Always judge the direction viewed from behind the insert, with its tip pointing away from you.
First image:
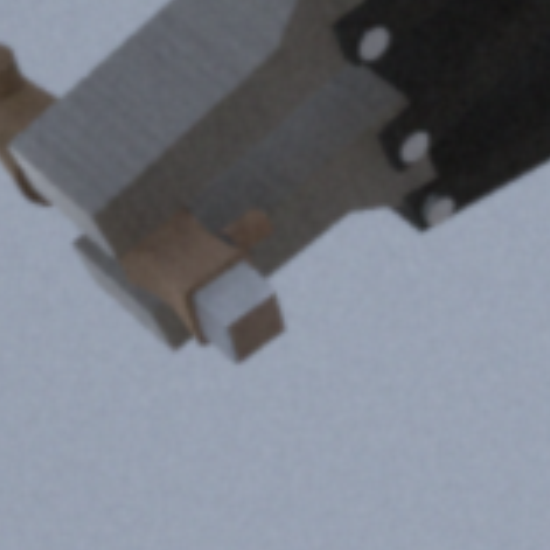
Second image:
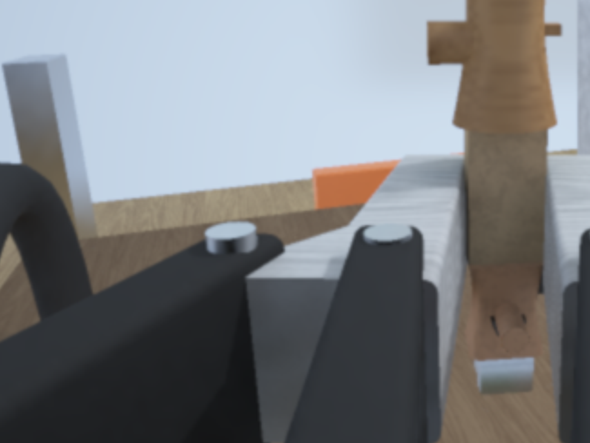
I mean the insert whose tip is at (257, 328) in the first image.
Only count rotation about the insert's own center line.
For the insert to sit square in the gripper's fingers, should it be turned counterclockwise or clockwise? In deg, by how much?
Clockwise, 9°
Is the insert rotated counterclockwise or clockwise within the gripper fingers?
Counterclockwise
